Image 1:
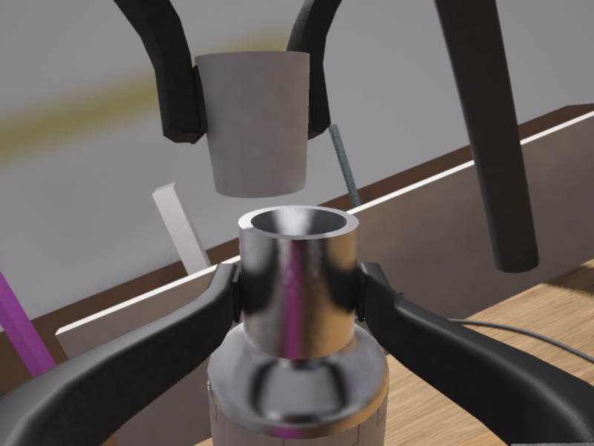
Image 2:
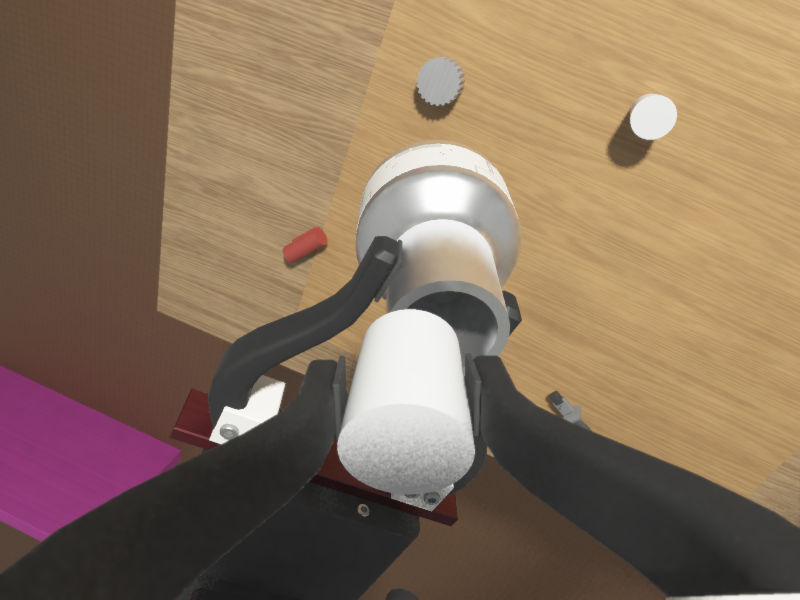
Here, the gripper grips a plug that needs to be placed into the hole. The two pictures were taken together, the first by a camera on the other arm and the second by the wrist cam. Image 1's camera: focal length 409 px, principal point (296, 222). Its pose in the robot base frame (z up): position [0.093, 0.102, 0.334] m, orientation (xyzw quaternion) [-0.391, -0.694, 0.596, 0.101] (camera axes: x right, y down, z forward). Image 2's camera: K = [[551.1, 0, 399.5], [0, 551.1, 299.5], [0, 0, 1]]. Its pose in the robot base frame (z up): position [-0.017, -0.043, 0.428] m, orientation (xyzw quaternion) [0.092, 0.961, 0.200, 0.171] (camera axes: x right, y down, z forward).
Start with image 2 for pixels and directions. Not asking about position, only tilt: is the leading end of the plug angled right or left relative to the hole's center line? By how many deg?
2° right
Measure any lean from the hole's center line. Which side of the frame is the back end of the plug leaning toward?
Left
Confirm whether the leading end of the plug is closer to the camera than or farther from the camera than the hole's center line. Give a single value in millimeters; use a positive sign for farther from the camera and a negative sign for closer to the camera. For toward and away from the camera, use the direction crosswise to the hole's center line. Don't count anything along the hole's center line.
-3.6
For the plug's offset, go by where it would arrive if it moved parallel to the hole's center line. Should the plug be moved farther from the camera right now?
Yes
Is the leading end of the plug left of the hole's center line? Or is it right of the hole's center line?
Left
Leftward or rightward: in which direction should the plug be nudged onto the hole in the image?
Rightward
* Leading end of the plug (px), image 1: (261, 186)
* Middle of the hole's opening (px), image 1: (298, 220)
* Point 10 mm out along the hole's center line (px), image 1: (298, 184)
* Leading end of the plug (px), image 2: (410, 348)
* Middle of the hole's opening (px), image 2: (447, 332)
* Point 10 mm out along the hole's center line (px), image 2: (449, 358)
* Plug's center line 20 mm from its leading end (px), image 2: (407, 408)
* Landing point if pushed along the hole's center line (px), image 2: (410, 323)
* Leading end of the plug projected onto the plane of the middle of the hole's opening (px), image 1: (261, 222)
